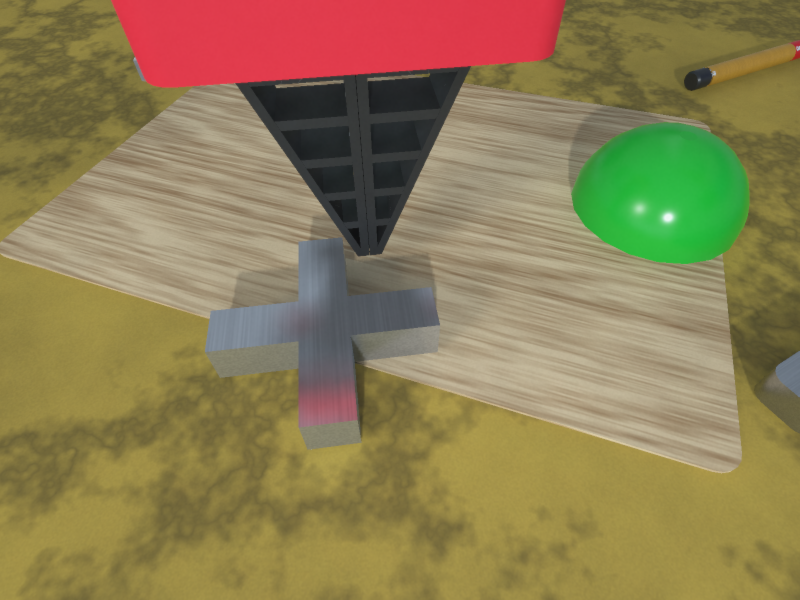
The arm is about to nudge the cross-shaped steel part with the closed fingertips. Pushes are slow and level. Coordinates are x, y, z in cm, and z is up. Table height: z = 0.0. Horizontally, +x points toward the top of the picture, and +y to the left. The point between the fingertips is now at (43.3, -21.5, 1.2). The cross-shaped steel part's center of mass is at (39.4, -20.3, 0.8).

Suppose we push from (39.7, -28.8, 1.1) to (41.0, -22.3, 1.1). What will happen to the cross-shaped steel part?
It slides, and turns counterclockwise by about 10° (seen from above).
